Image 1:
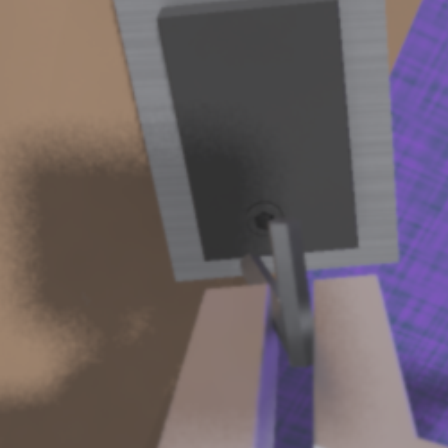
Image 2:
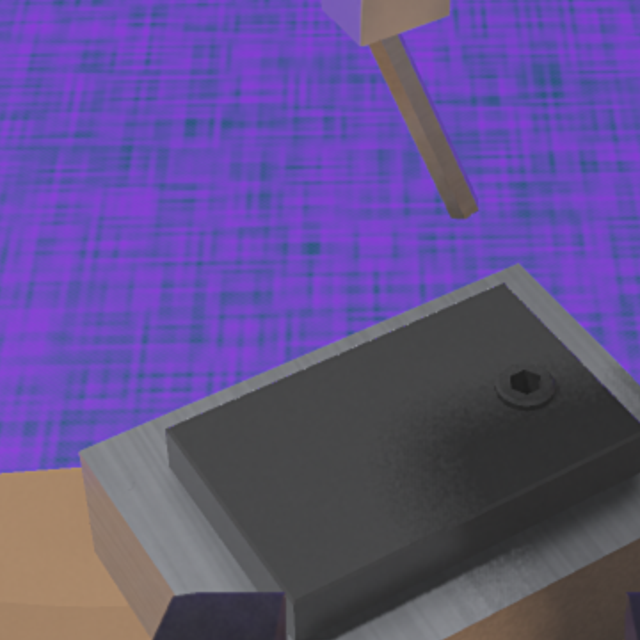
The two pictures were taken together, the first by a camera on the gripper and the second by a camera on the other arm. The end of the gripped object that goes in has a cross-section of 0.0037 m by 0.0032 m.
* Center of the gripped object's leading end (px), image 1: (250, 264)
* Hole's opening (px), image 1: (264, 221)
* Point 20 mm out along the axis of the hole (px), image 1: (259, 276)
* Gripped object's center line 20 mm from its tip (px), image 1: (270, 297)
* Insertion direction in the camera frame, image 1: [-0.01, -0.56, 0.83]
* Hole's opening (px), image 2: (525, 382)
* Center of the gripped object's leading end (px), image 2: (465, 210)
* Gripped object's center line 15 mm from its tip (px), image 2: (415, 104)
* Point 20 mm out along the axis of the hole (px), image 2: (532, 258)
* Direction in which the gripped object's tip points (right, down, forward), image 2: [0.35, 0.75, 0.56]
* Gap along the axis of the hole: 31.0 mm
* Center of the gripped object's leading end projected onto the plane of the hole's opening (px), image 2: (460, 409)
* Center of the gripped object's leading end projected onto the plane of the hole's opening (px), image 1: (259, 177)
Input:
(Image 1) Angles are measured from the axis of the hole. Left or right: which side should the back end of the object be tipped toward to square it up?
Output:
Left
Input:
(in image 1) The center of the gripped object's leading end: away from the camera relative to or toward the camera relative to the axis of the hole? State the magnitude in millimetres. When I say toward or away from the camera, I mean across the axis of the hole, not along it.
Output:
Toward, 9.0 mm
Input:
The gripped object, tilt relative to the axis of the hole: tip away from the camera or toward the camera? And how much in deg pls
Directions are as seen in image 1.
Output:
Away, 19 deg
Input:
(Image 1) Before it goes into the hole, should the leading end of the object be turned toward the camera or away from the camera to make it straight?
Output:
toward
